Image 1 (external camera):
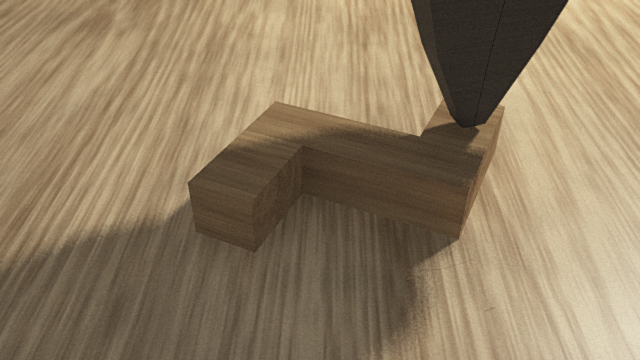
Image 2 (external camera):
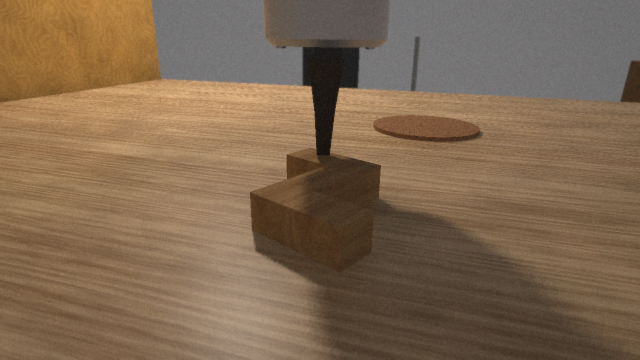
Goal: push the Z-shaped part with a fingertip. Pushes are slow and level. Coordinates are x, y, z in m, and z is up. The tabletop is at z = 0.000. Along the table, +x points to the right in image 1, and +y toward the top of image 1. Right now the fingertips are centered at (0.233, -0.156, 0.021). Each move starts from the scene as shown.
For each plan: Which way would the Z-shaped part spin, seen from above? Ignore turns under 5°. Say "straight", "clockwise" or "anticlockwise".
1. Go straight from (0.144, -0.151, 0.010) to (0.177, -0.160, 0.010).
straight
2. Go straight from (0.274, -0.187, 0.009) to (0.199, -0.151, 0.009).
anticlockwise
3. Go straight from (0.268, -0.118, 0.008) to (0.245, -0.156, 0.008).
clockwise
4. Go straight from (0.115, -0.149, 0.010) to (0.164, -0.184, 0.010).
anticlockwise
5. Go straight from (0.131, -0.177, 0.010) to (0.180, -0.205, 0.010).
anticlockwise
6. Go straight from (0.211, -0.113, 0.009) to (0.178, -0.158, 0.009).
anticlockwise
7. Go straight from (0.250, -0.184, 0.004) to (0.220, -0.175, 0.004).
straight
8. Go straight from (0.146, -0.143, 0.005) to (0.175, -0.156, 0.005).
straight
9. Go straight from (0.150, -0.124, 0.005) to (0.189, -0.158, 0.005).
straight
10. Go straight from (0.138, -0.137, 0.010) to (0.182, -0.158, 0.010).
straight
